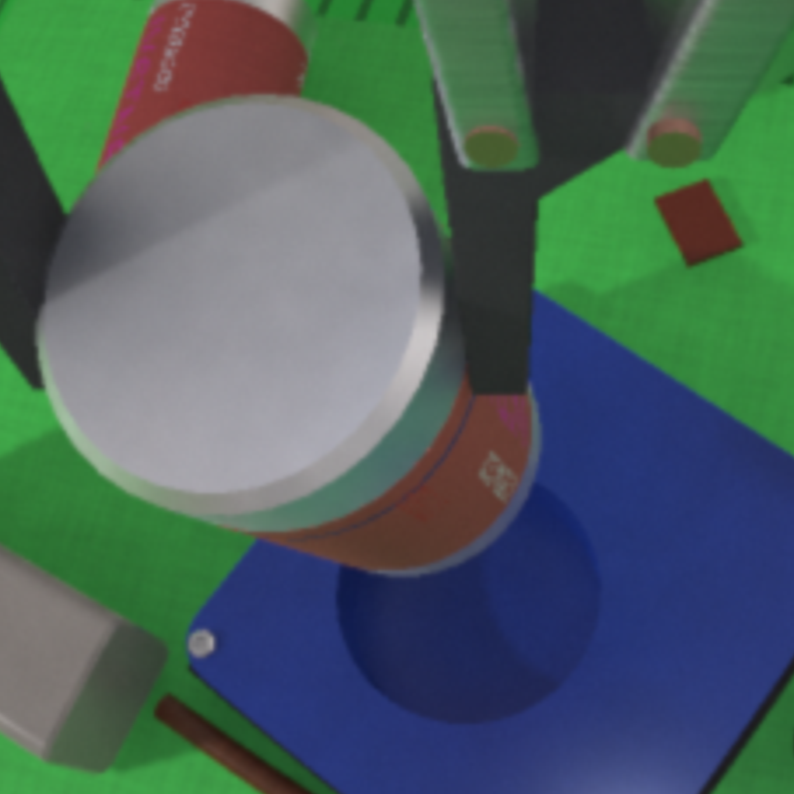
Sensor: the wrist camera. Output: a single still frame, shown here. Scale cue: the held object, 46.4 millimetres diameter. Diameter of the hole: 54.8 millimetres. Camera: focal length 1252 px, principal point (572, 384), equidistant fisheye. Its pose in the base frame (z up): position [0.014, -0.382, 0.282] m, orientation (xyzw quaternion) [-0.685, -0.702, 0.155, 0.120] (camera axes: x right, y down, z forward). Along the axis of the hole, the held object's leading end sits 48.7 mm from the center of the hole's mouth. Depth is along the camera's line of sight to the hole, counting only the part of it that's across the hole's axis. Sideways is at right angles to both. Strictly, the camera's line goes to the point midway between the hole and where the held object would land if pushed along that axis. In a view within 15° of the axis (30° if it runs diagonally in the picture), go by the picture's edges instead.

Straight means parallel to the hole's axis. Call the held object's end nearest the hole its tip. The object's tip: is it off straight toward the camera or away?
Away, by 7.5°.

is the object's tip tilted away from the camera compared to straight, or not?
yes

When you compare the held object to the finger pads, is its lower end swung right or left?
right

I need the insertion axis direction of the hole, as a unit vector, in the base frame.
[0.00, 0.00, -1.00]

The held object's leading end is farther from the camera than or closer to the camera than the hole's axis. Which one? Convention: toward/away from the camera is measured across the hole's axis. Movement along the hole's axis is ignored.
farther

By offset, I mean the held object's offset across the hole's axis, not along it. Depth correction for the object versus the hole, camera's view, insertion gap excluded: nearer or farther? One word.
nearer

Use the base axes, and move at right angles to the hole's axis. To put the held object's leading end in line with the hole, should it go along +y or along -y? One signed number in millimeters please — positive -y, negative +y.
-5.1

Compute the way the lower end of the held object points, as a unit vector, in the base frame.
[-0.17, 0.04, -0.98]

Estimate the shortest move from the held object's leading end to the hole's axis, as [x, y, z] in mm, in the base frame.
[14.9, 5.1, 0.0]

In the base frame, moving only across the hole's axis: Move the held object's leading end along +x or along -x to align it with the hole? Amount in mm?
14.9 mm +x

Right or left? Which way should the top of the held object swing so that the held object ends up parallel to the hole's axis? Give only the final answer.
right

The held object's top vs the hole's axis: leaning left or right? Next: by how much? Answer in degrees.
6.9° left
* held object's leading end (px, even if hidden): (407, 441)
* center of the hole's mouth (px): (466, 591)
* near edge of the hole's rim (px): (528, 708)
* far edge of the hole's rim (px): (409, 480)
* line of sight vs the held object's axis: 16.0°
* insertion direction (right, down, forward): [0.04, 0.38, 0.92]
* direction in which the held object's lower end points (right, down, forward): [0.09, 0.22, 0.97]
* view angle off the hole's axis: 14.9°
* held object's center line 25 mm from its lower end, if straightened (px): (380, 386)
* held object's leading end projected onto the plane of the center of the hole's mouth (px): (446, 521)
